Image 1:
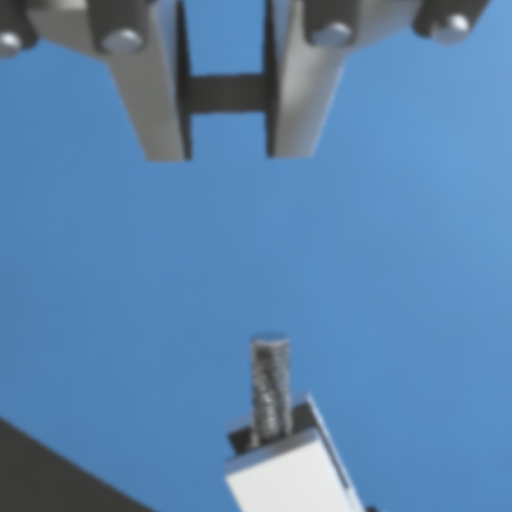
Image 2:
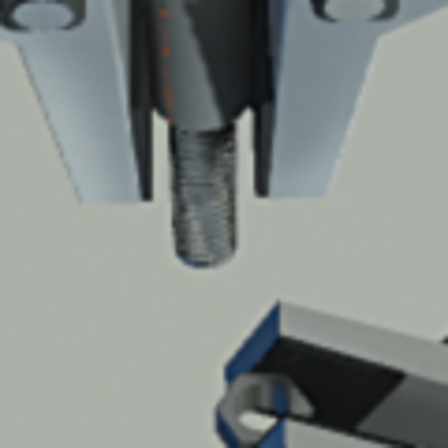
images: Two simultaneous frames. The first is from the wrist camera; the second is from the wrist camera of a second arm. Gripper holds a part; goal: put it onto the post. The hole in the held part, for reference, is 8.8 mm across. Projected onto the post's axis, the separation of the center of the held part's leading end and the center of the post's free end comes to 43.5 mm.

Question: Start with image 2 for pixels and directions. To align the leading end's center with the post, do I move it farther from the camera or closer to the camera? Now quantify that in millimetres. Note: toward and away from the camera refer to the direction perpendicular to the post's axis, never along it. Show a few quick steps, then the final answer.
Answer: Image 2: leading end at [263, 406], post at [205, 247]
Image 1: leading end at [227, 113], post at [269, 336]
Let g be the gap along the axis, d the offset away from image 2's camera, and s the offset to the right in image 2
s ≈ 7.8 mm
In image 2 it looks 24.5 mm out along the axis: 0.67 g - 0.74 d + 0.03 s = 24.5
In image 1 it looks 39.1 mm out along the axis: 0.96 g - 0.02 d - 0.3 s = 39.1
Solving: g = 43.3 mm, d = 6.4 mm
So: Closer, 6.4 mm
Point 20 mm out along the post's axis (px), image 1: [266, 235]
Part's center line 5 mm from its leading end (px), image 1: [226, 84]
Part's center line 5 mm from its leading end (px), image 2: [262, 425]
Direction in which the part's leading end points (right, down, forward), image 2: [-0.02, -0.71, -0.71]
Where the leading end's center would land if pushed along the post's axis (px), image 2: [267, 207]
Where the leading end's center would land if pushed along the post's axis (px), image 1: [235, 350]
